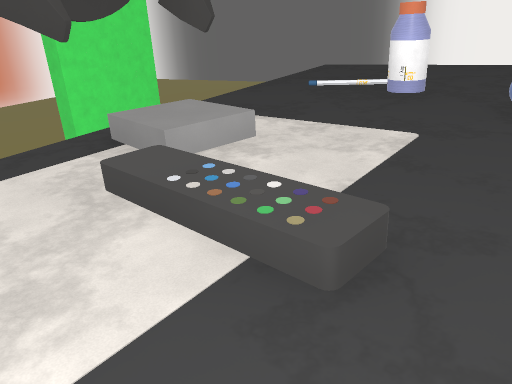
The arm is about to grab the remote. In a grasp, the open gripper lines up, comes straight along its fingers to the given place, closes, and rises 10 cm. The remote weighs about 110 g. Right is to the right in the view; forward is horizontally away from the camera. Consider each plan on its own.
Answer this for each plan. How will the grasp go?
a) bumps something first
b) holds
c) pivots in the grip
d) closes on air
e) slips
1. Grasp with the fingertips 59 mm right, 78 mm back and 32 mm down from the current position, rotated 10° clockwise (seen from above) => d
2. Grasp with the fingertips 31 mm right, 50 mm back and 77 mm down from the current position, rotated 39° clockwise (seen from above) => e
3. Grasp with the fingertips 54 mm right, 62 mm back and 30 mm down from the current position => d
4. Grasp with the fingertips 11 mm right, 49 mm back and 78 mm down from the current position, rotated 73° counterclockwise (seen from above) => a
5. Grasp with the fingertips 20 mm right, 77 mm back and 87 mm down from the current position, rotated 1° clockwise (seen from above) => a
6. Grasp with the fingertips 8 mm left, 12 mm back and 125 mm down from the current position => a
